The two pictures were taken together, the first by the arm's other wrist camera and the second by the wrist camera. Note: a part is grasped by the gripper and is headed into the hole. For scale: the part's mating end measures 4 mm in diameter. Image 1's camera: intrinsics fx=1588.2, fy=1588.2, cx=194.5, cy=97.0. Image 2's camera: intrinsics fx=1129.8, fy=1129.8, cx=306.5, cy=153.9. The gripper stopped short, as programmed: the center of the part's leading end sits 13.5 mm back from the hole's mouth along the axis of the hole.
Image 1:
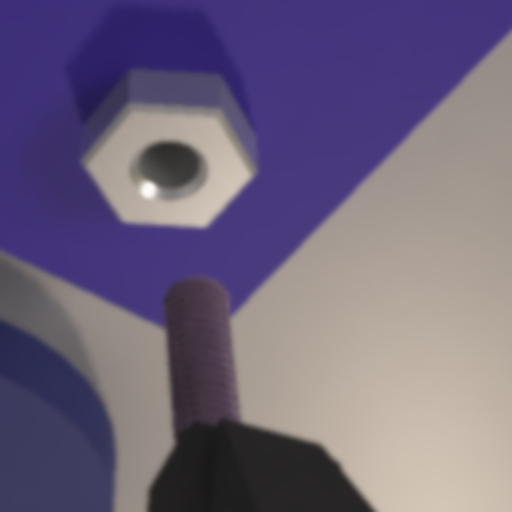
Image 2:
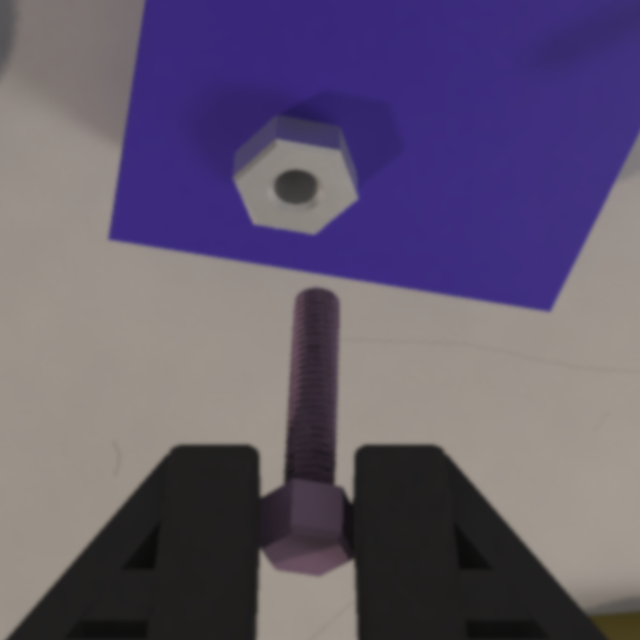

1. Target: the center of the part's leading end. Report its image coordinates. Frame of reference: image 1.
(195, 296)
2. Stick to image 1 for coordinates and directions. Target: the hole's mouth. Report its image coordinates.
(168, 170)
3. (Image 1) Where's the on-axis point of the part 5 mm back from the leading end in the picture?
(201, 361)
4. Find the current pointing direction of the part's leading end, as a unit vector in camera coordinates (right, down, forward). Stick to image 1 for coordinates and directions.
[-0.07, -0.66, 0.75]
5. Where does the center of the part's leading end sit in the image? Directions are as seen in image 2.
(317, 301)
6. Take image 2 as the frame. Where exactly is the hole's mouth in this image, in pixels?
(295, 190)
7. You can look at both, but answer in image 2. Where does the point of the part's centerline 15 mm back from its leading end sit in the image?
(310, 454)
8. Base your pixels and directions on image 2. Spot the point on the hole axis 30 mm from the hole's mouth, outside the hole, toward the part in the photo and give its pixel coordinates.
(292, 449)
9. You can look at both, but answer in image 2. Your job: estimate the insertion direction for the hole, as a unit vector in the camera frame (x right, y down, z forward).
[0.00, -0.60, 0.80]
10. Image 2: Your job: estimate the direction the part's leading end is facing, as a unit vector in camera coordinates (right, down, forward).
[0.04, -0.67, 0.74]
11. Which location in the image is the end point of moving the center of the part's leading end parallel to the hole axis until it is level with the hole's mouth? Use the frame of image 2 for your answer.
(316, 200)
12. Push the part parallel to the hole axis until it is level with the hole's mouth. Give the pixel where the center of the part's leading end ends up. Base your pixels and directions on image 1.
(195, 155)
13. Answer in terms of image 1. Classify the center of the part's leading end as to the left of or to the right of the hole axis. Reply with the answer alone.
Right
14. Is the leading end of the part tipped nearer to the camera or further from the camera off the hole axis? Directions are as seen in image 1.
Nearer
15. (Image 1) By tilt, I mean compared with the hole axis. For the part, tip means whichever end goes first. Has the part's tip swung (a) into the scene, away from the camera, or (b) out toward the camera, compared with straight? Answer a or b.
b
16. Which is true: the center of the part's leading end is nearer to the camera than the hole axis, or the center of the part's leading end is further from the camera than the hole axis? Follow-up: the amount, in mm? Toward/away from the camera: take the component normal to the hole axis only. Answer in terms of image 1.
1.4 mm nearer
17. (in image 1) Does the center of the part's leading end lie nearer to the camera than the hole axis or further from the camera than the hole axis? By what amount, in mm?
1.4 mm nearer
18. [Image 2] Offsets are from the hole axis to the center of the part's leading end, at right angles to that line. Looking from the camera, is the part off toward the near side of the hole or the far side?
Far side
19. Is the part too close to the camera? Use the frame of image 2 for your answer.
No.
